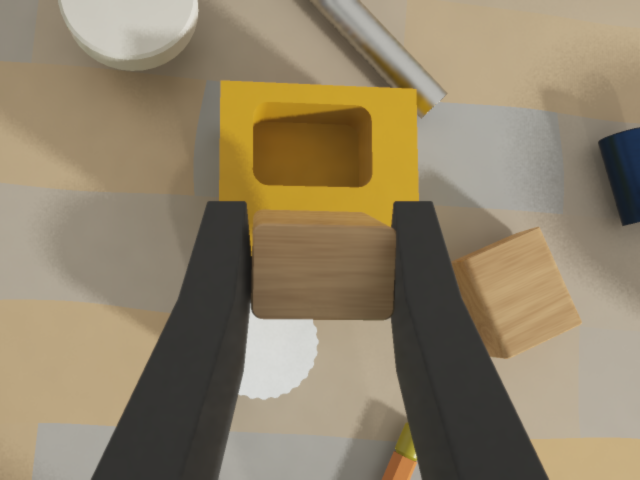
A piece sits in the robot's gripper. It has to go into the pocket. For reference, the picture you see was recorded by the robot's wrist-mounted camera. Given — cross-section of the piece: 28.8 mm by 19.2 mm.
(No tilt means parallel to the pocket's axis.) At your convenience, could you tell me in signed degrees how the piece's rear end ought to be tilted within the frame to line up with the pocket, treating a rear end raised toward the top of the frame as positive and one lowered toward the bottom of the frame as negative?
+14.0°

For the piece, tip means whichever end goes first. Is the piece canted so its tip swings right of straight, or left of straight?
Right

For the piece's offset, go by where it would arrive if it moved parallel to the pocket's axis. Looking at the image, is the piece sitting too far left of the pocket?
Yes

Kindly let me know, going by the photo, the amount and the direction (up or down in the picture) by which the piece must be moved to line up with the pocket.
Up, 30.3 mm

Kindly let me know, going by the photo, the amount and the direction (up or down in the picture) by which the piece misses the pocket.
Down, 30.3 mm
